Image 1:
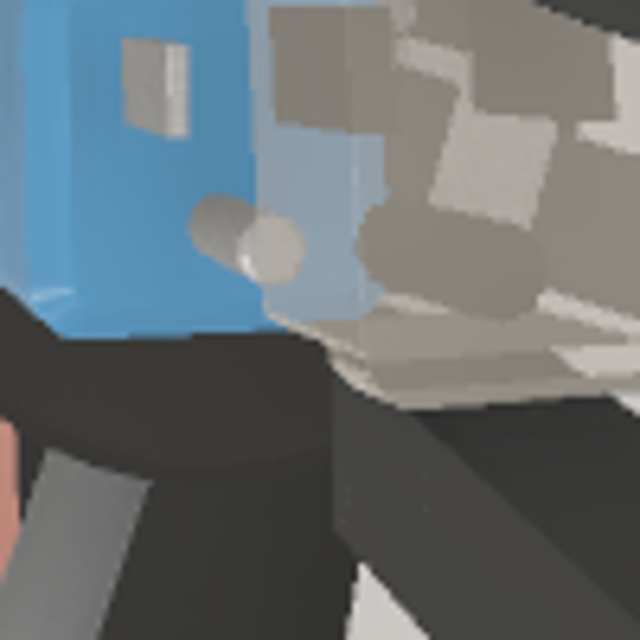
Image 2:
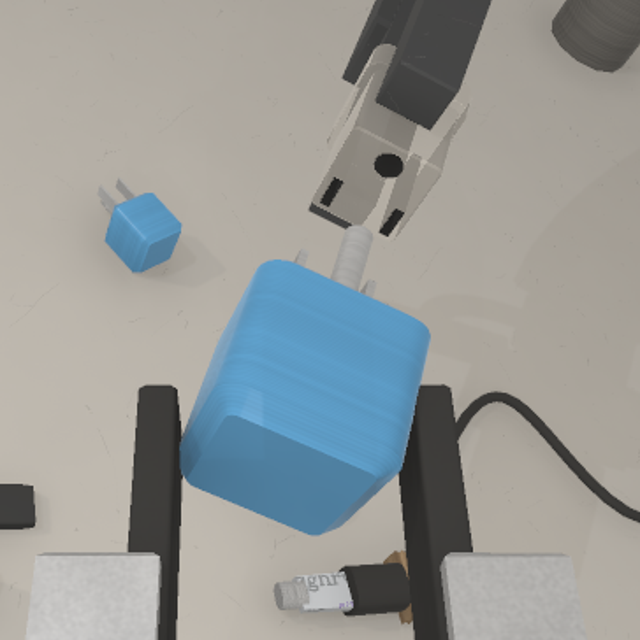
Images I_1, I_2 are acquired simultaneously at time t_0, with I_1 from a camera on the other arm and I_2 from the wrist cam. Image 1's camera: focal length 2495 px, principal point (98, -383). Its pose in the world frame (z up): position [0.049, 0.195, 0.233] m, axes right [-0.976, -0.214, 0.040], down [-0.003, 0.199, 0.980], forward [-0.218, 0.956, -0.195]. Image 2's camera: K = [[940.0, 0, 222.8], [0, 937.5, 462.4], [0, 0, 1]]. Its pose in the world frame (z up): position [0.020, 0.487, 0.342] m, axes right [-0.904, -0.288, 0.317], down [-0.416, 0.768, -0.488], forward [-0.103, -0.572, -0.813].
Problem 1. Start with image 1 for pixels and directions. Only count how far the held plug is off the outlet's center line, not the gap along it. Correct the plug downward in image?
No
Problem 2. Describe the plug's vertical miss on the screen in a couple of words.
Too far down
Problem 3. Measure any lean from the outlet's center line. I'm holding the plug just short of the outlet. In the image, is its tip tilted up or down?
Down
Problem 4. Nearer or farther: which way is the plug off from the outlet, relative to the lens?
Nearer
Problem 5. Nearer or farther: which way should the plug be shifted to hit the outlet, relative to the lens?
Farther
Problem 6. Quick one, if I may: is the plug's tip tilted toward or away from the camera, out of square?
Toward
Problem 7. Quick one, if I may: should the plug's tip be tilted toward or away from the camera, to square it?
Away
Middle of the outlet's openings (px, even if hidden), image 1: (392, 145)
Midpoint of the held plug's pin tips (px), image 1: (271, 164)
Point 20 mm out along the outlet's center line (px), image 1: (296, 130)
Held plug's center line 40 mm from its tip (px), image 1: (152, 123)
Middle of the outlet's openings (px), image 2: (373, 188)
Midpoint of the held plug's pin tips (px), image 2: (344, 256)
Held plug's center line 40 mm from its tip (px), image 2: (286, 448)
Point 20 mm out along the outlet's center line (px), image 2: (348, 262)
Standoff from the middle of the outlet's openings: 21.5 mm
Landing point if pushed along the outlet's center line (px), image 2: (372, 176)
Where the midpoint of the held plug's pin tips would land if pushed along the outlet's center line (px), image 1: (372, 184)
